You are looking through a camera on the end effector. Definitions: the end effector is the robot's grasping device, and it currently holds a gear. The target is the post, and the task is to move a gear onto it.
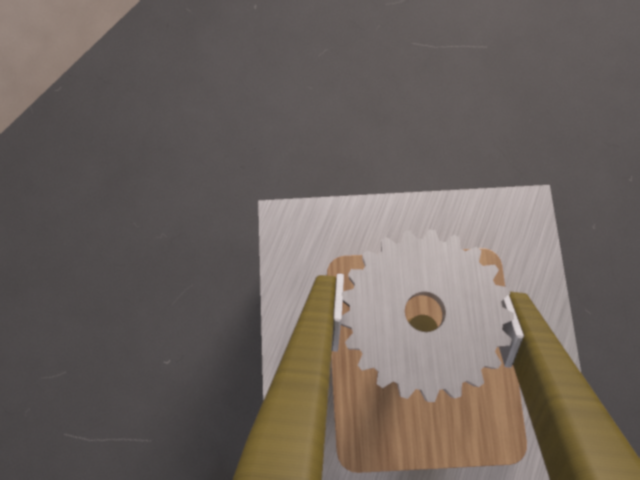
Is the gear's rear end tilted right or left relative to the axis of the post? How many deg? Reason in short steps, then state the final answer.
Leading end at (422, 314)
10 mm back along its center line: (426, 310)
If it were straight, that would be at (429, 311)
The difference has a component of 2.9 px left
At about 3.6 px/mm, that's 2.9 / 3.6 = 0.8 mm
Its rear end leans asin(0.8 / 10) = 5° that way, so its leading end points right
Answer: 5 degrees left
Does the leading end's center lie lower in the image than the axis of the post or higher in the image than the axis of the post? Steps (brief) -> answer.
Leading end at (422, 314), post at (423, 329)
Gap along the axis ≈ 15.3 mm
Pushed straight on, it lands at (413, 318)
Its miss has a component of 11.4 px up in the image
Scale that way ≈ 3.11 px/mm
Offset = 11.4 / 3.11 = 3.7 mm
Answer: Higher
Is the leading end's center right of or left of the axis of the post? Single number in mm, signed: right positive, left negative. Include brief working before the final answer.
Leading end at (422, 314), post at (423, 329)
Gap along the axis ≈ 15.3 mm
Pushed straight on, it lands at (413, 318)
Its miss has a component of 9.0 px left
Scale that way ≈ 3.07 px/mm
Offset = 9.0 / 3.07 = 2.9 mm
Answer: -2.9
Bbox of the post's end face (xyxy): [407, 314, 438, 345]
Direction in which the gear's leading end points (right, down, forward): [0.10, 0.26, 0.96]
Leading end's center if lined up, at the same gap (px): (432, 327)
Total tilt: 5 degrees
